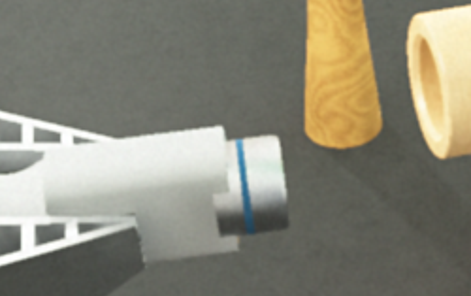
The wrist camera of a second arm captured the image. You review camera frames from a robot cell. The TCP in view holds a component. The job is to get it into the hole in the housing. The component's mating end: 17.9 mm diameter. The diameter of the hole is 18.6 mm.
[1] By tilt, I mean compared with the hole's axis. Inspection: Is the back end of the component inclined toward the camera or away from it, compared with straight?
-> The back end is inclined 4.1° away from the camera.

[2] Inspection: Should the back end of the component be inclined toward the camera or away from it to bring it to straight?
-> The back end should be inclined 4.1° toward the camera.

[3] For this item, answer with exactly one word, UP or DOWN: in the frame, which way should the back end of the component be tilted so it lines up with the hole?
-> DOWN

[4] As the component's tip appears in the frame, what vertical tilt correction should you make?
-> Tip tilted up

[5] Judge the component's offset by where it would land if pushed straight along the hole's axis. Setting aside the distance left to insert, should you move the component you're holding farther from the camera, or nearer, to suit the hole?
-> Nearer

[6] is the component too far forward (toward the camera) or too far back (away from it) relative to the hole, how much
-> too far back, 8 mm

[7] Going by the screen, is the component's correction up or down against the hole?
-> The correction is up on the screen.
